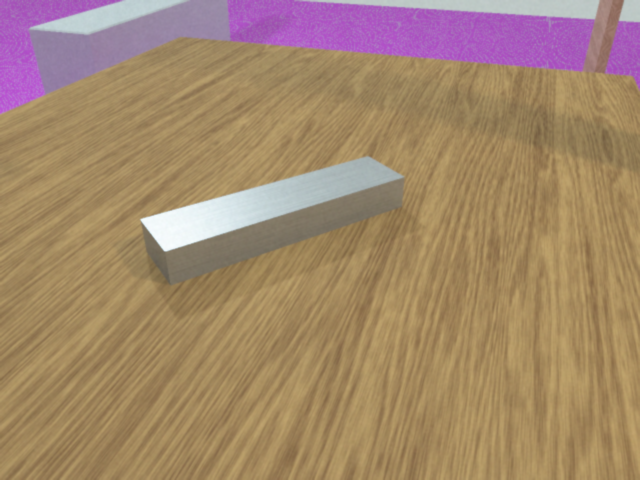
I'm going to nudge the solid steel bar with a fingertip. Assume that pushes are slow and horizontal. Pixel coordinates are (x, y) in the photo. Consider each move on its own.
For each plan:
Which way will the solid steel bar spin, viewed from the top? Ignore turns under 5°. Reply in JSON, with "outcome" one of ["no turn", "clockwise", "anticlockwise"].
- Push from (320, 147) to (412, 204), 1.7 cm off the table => {"outcome": "clockwise"}
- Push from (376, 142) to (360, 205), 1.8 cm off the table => {"outcome": "clockwise"}
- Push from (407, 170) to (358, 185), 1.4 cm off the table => {"outcome": "no turn"}
